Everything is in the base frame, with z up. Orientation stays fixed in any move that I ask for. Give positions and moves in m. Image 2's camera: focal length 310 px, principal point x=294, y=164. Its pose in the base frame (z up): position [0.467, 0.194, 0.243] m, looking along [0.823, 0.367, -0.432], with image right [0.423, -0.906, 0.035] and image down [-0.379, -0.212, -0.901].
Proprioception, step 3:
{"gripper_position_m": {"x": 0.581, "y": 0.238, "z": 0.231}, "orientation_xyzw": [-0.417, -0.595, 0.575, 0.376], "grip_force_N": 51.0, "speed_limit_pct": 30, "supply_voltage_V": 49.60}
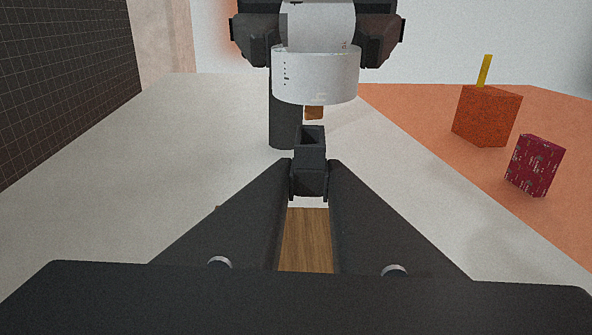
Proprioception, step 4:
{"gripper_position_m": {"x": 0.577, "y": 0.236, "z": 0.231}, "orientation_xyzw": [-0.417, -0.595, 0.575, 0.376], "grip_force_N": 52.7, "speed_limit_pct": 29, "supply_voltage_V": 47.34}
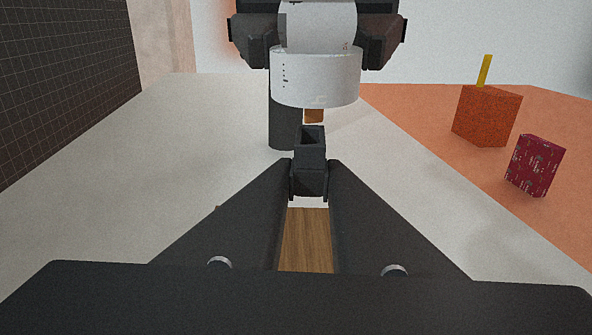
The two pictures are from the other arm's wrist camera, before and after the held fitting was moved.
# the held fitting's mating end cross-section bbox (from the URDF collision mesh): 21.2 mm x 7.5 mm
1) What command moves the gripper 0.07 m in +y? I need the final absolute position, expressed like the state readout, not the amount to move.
{"x": 0.577, "y": 0.306, "z": 0.231}
